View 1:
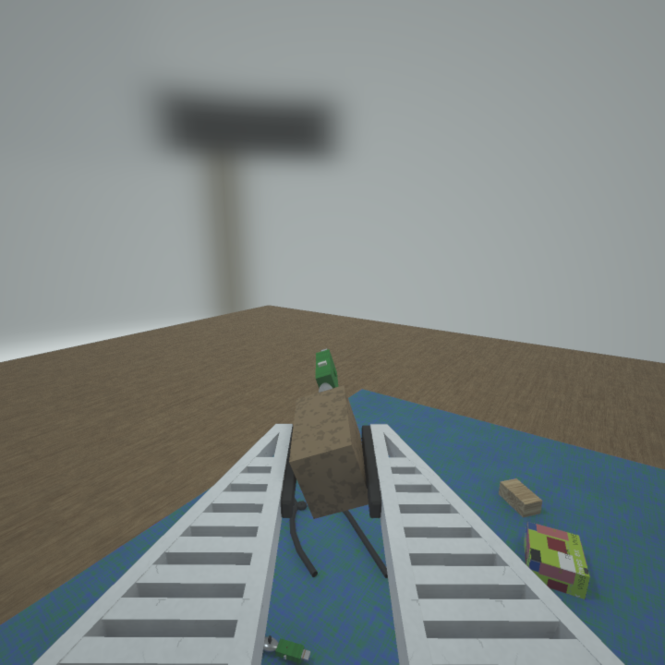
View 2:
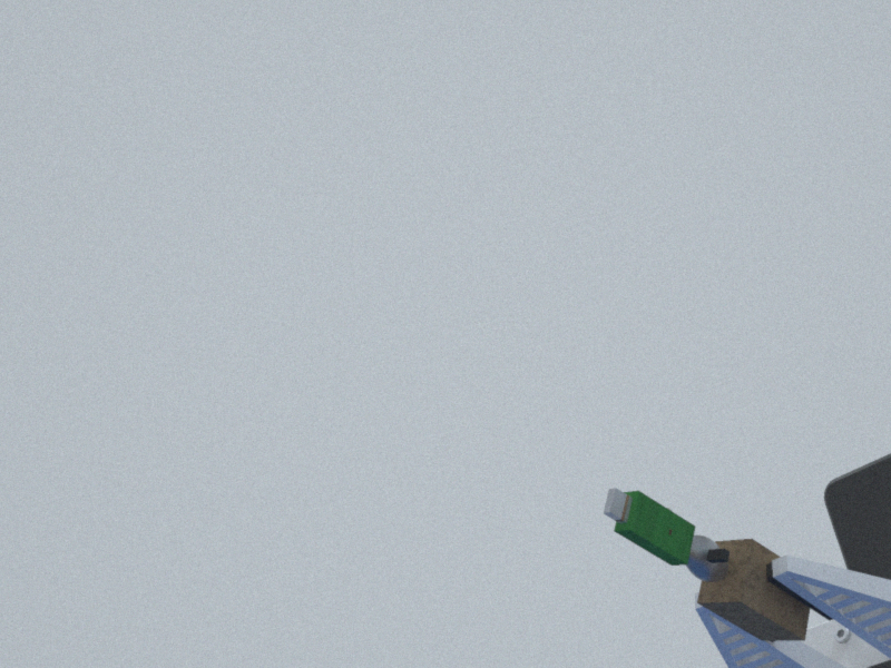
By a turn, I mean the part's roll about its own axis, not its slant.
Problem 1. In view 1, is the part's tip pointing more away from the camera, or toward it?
away
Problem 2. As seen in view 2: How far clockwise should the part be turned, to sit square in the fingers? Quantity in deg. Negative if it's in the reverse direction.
-17
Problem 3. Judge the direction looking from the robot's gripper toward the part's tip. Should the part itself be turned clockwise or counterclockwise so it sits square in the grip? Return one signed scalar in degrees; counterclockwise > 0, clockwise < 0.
-17
